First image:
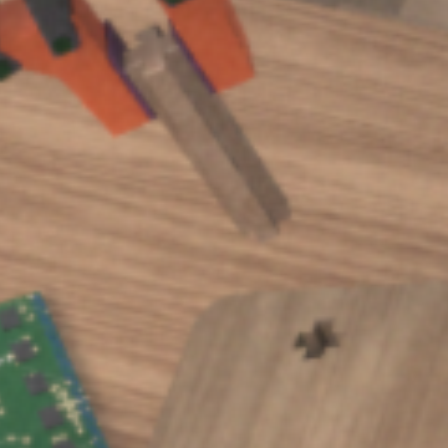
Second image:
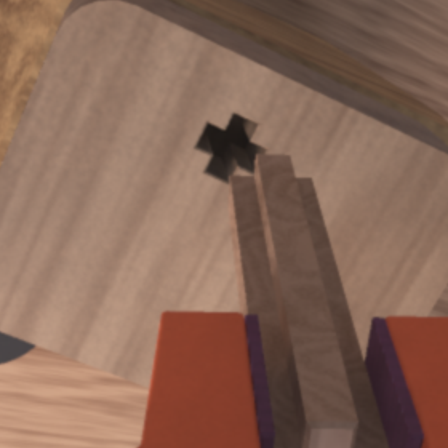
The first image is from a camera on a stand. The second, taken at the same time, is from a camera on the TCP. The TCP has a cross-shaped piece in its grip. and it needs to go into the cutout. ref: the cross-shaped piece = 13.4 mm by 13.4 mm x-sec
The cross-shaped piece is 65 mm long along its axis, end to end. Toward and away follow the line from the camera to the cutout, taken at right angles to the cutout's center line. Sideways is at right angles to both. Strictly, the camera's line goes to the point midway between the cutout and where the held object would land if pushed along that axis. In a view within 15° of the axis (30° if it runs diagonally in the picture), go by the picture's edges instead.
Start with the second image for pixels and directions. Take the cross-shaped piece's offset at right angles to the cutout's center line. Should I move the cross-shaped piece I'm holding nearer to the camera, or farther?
I should move it farther.
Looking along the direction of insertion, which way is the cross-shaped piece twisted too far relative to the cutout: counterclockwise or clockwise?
counterclockwise
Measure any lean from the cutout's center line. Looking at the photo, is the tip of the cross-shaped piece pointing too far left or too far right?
It's pointing too far right.
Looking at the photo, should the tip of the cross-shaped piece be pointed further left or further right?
It should be pointed further left.
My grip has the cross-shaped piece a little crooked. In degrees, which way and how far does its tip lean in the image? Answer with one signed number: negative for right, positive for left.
-5.4°
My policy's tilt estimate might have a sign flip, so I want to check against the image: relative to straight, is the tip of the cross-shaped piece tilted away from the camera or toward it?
The tip is tilted toward the camera.
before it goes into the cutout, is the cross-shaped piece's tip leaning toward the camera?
yes
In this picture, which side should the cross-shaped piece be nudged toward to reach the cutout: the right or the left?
It should be nudged toward the left.
